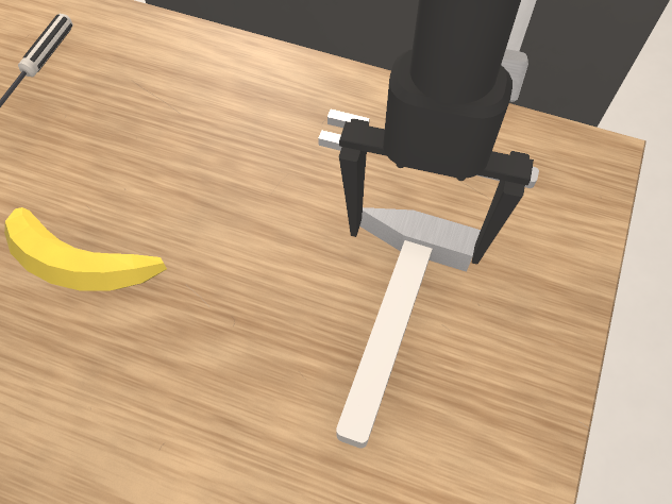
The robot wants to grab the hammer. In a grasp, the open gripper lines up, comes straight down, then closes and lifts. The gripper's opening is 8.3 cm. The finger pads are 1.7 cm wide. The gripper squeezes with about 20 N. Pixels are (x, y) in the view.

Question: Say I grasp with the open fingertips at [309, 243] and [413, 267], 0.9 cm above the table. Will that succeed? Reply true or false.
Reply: false
